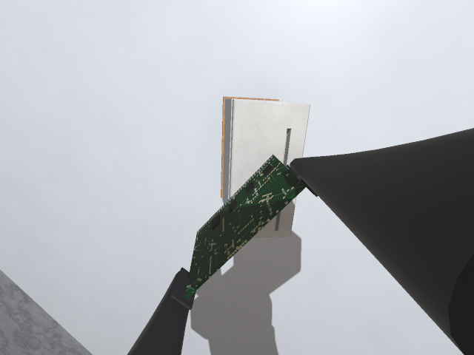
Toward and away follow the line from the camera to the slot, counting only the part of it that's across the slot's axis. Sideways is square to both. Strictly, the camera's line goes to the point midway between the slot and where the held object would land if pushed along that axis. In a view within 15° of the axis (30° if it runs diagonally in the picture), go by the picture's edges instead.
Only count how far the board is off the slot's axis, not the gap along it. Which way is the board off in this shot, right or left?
It's off to the left.
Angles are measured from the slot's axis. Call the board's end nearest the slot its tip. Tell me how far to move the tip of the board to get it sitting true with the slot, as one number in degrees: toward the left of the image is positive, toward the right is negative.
2°
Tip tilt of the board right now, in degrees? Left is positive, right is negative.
-2°
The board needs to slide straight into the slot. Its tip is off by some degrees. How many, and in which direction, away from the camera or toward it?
2 degrees, away from the camera.
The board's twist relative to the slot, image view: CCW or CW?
CW
